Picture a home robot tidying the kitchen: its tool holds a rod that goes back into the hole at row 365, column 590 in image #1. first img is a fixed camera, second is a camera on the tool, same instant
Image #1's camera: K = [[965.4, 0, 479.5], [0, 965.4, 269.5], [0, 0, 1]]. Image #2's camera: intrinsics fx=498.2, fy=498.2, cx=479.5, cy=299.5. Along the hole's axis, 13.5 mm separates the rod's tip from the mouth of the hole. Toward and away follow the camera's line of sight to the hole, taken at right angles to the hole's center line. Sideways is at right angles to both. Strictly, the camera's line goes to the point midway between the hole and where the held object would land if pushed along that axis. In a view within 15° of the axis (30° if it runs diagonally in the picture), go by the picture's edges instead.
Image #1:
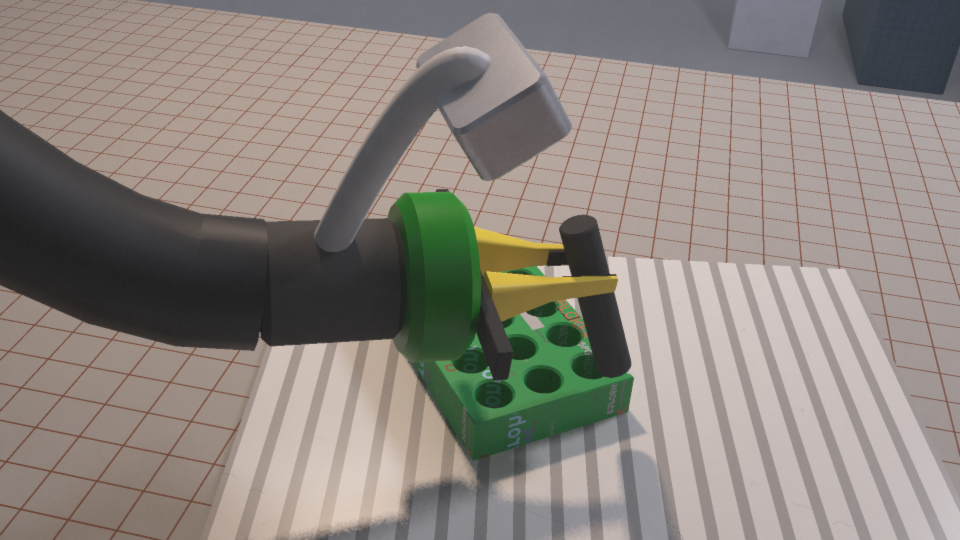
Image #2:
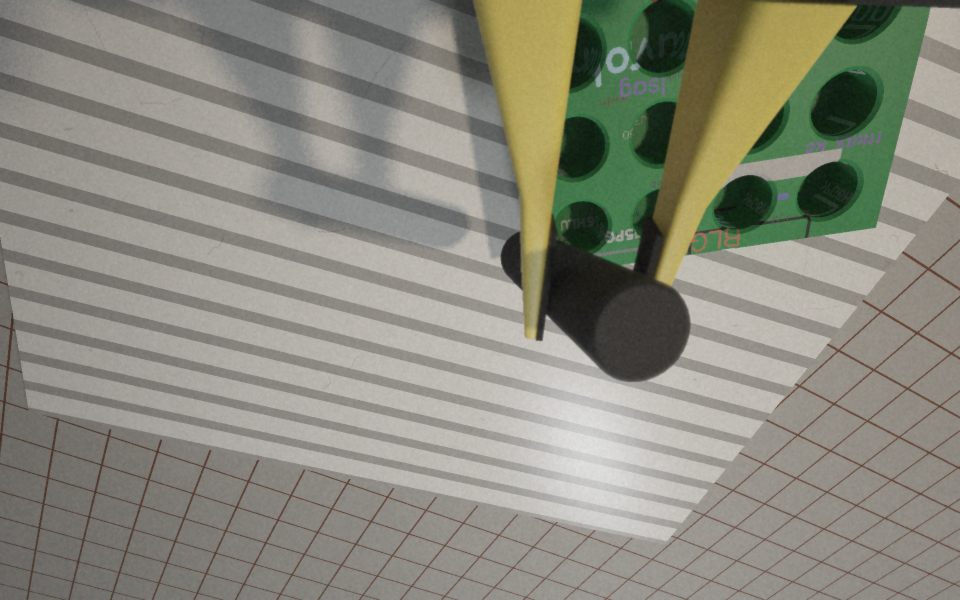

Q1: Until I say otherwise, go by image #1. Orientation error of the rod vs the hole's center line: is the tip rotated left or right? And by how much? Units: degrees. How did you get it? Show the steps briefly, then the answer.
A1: Tip at [614, 367]
50 mm back along its center line: [591, 277]
If it were straight, that would be at [628, 276]
The difference has a component of 36.6 px left
At about 2.39 px/mm, that's 36.6 / 2.39 = 15.3 mm
Its rear end leans asin(15.3 / 50) = 18° that way, so its tip points right
So: Right, 18°
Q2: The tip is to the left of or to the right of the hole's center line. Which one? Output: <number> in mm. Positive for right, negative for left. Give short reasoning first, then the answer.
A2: Tip at [614, 367], hole at [590, 365]
Gap along the axis ≈ 13.5 mm
Pushed straight in, it lands at [610, 389]
Its miss has a component of 24.2 px right
Scale that way ≈ 2.17 px/mm
Offset = 24.2 / 2.17 = 11.2 mm
So: 11.2
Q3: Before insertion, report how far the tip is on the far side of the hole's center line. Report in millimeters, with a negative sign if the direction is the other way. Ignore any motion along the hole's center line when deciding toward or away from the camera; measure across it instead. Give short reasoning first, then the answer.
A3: Image #1: tip at [614, 367], hole at [590, 365]
Image #2: tip at [526, 256], hole at [580, 229]
Let g be the gap along the axis, d the offset away from image #1's camera, and s the offset to the right in image #1
s ≈ 11.2 mm
In image #1 it looks 0.8 mm out along the axis: 0.77 g + 0.64 d - 0.01 s = 0.8
In image #2 it looks -17.5 mm across the axis (right is positive): 0.56 d - 0.83 s = -17.5
Solving: g = 13.4 mm, d = -14.6 mm
So: -14.6
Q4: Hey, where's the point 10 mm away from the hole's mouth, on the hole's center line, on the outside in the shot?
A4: [592, 349]
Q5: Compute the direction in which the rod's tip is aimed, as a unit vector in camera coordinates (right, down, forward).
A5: [0.27, 0.81, 0.52]
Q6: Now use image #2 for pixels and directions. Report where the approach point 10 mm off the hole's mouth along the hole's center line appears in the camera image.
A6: [586, 241]
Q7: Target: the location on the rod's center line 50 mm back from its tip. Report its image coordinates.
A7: [581, 293]
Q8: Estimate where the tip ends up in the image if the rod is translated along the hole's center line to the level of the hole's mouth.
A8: [522, 238]
